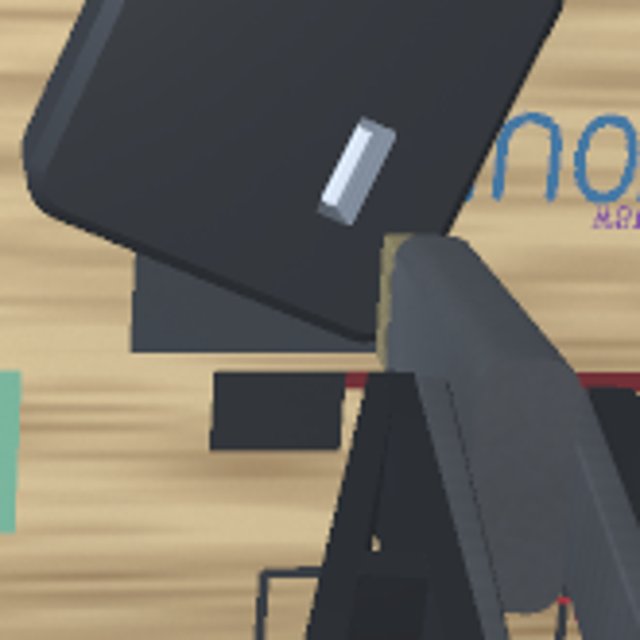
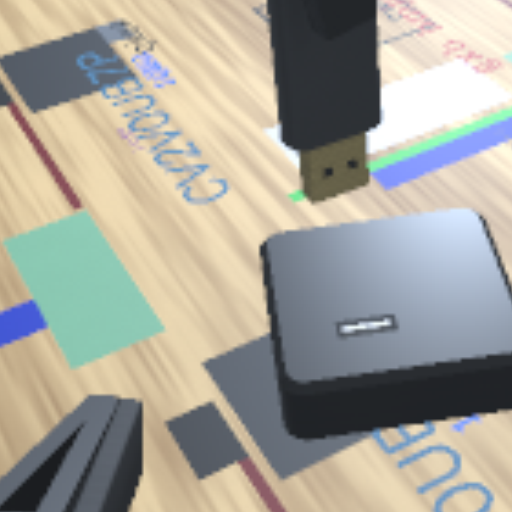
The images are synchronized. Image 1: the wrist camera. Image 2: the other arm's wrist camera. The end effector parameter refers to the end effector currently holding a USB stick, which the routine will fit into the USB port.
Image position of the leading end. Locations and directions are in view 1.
(402, 295)
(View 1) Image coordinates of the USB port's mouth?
(356, 172)
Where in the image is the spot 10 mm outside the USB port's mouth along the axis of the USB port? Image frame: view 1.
(379, 197)
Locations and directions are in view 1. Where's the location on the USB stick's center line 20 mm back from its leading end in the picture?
(446, 367)
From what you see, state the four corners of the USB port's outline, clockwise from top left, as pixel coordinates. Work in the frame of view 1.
(362, 117), (397, 132), (351, 226), (315, 211)
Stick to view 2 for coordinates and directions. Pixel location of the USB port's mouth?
(366, 326)
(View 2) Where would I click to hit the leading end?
(336, 189)
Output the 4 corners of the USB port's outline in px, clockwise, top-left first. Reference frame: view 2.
(334, 322), (394, 313), (398, 330), (338, 338)
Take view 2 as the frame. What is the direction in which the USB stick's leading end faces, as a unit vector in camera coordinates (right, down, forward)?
[0.06, 0.84, 0.54]
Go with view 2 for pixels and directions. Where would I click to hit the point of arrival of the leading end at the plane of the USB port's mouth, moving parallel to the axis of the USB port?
(344, 320)
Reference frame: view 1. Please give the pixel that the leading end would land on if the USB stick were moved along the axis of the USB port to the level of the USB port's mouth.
(322, 195)
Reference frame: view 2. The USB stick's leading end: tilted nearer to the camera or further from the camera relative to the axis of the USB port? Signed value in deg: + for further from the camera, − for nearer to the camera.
-6
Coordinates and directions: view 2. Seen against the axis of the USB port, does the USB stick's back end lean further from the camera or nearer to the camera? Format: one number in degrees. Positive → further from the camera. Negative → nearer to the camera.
6
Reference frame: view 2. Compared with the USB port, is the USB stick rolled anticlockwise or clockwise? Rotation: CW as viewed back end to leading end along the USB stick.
anticlockwise
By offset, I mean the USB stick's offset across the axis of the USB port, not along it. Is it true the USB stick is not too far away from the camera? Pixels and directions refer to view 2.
No
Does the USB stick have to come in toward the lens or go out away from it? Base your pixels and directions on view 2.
in
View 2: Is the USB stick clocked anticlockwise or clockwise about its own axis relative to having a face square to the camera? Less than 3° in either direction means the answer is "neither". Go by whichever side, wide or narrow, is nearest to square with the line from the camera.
anticlockwise
